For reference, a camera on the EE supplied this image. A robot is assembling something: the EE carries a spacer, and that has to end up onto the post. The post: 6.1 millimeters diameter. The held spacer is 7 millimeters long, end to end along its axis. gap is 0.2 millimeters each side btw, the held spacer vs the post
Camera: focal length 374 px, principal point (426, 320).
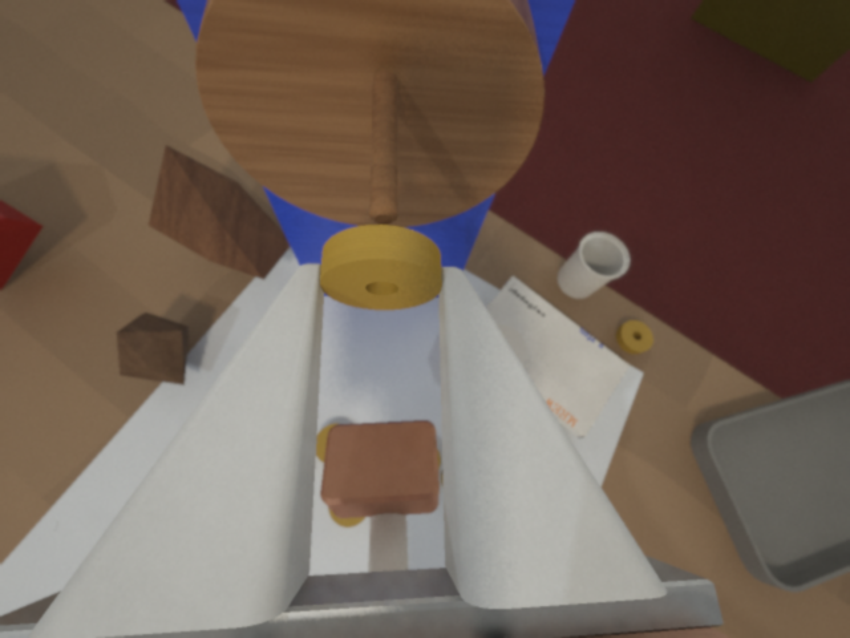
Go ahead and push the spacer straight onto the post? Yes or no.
Yes. It's lined up and straight, so guide it straight on.

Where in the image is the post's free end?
(383, 220)

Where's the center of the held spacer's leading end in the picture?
(382, 257)

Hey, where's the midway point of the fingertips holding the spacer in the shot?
(382, 271)

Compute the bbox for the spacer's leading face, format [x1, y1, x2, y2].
[322, 223, 440, 282]

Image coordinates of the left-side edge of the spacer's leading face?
(323, 255)

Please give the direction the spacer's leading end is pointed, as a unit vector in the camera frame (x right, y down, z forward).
[-0.02, -0.94, 0.34]

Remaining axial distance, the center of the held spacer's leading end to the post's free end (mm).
9 mm

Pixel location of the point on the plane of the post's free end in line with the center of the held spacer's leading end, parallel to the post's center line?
(383, 219)
